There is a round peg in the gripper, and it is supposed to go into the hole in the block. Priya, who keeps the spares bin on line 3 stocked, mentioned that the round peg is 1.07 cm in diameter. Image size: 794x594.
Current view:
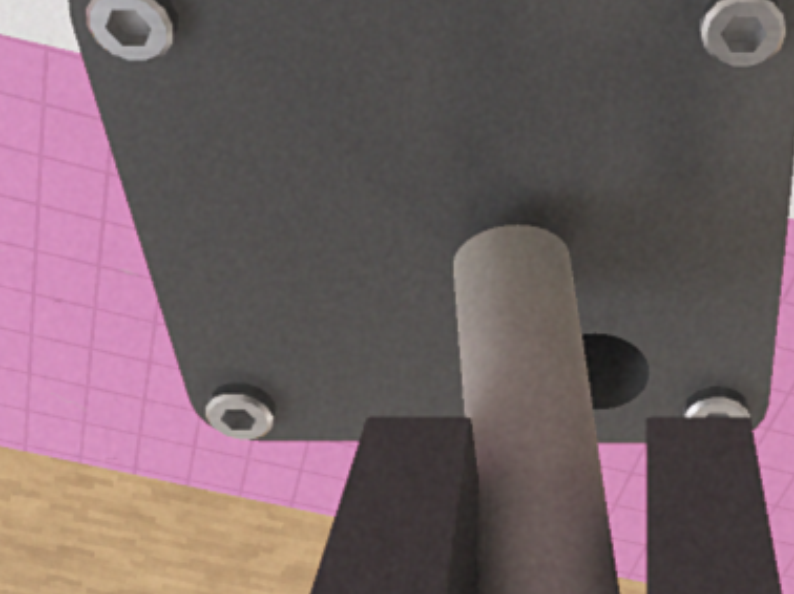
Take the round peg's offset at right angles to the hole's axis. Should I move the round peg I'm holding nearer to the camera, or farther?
I should move it farther.
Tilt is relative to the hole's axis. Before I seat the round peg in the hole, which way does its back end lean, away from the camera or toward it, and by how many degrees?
Away from the camera, by 11 degrees.
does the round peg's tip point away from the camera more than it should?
no
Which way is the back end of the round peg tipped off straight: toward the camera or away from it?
The back end is tipped away from the camera.
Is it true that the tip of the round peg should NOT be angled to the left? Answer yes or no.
yes
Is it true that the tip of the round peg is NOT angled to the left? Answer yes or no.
no
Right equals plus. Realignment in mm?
8.9 mm
